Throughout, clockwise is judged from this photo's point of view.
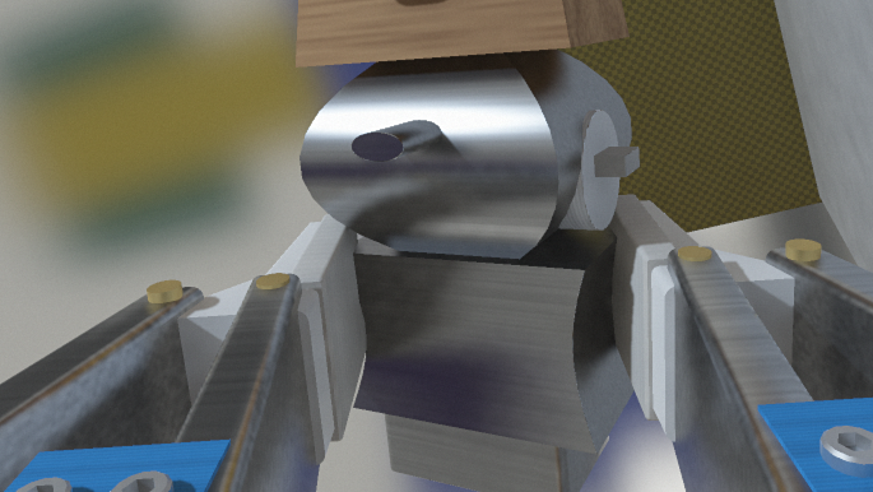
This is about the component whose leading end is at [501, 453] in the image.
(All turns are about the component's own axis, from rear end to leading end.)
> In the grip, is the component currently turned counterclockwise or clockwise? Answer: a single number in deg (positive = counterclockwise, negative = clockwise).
-28
